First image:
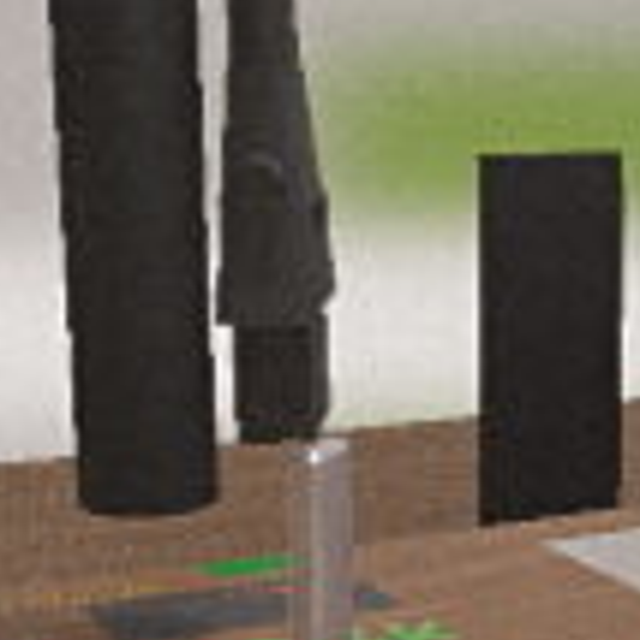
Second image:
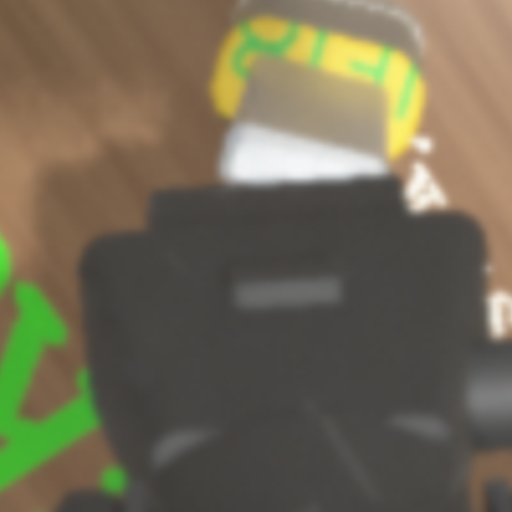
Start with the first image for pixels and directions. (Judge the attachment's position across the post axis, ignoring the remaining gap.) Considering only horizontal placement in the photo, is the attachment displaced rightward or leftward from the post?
It's displaced leftward.
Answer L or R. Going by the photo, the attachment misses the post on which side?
L
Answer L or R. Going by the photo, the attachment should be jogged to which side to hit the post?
R
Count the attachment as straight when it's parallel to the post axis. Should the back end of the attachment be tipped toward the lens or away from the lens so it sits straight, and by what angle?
Away from the lens, 4°
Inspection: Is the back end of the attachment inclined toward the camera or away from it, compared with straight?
The back end is inclined 4° toward the camera.
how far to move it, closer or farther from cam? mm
closer, 3.5 mm
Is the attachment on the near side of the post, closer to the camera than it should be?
No
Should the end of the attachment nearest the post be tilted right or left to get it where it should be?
left
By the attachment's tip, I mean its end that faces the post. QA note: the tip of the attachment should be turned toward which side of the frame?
Left
